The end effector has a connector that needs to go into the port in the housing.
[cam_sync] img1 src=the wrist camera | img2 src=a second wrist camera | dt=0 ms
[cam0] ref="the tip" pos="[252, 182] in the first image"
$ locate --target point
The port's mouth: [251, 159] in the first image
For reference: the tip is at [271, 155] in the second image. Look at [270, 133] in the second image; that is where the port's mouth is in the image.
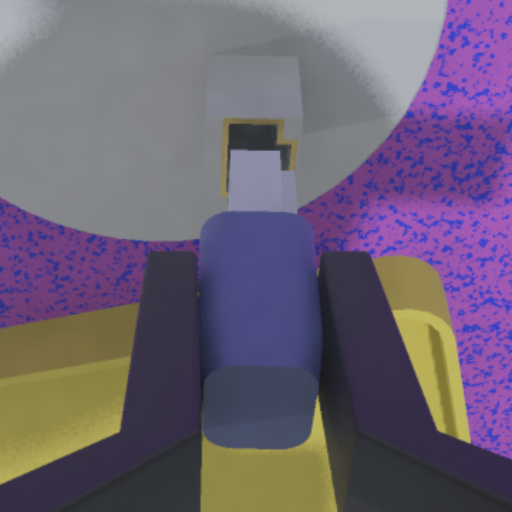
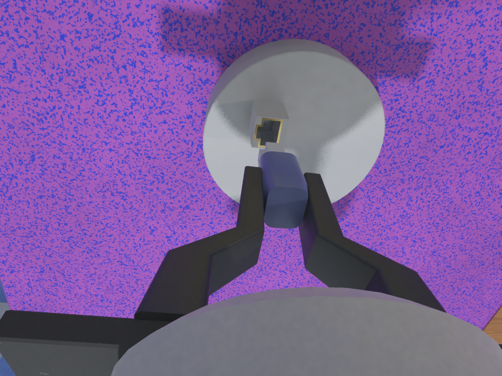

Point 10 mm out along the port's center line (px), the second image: [272, 144]
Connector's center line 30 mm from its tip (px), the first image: [257, 348]
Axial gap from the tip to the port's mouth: 11.9 mm
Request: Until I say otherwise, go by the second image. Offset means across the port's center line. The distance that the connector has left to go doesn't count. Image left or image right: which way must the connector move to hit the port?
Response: Image right
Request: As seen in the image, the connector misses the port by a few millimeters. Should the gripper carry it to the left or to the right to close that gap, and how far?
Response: To the right, 1.4 mm
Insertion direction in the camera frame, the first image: [0.05, -0.67, 0.74]
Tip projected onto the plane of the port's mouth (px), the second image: [268, 141]
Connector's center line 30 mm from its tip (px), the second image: [281, 193]
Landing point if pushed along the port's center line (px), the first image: [252, 136]
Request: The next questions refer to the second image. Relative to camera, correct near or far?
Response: Near
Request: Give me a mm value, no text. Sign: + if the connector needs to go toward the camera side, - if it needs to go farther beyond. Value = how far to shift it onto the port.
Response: 3.7
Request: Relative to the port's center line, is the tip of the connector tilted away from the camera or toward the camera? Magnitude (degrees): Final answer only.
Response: Away, 5 degrees
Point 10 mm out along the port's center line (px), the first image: [251, 198]
